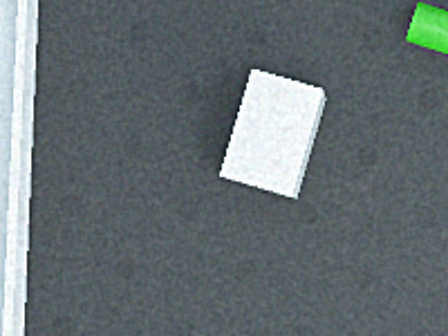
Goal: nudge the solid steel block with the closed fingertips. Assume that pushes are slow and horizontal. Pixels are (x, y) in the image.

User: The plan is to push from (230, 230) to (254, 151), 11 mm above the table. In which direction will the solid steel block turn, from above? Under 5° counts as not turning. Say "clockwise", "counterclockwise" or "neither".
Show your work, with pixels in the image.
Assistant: In the image, it goes mostly up.
The center of mass is at (275, 135).
The push's line passes left of the center of mass.
Pushing up, left of the center of mass, turns it clockwise.
Answer: clockwise
